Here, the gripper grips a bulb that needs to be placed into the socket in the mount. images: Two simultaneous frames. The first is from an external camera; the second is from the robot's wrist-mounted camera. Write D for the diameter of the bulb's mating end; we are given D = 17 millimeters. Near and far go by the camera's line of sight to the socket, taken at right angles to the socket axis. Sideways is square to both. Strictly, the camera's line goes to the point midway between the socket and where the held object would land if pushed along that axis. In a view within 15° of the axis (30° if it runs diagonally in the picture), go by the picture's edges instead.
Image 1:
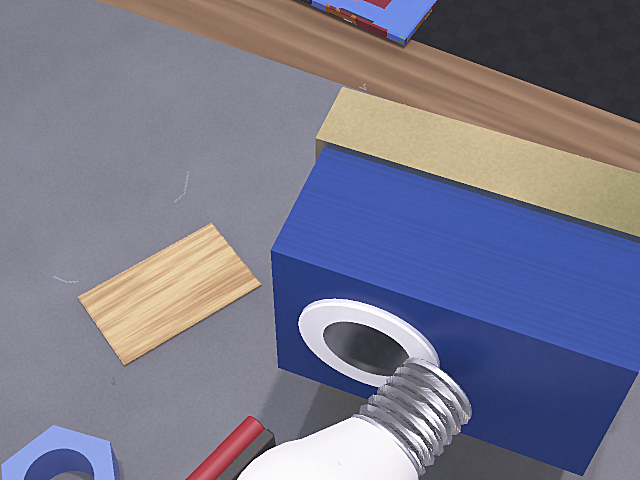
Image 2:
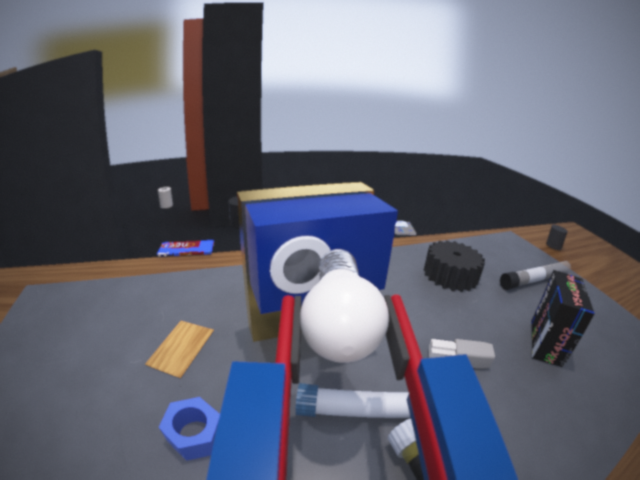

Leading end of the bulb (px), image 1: (438, 388)
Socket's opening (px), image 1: (366, 349)
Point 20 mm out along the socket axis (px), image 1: (329, 438)
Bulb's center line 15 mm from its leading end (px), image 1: (388, 443)
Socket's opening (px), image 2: (302, 266)
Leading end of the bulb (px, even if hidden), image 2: (337, 264)
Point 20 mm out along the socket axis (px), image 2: (318, 292)
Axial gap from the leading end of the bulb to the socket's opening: 3 mm
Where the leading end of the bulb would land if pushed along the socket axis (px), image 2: (334, 261)
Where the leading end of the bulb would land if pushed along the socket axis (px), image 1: (443, 376)
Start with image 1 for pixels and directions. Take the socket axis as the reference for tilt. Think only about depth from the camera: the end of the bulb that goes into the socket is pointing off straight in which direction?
Toward the camera
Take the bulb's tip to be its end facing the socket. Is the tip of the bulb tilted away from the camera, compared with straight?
No
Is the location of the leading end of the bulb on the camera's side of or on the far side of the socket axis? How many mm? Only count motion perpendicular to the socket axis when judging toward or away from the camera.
2 mm to the camera's side
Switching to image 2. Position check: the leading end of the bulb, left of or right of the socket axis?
Right
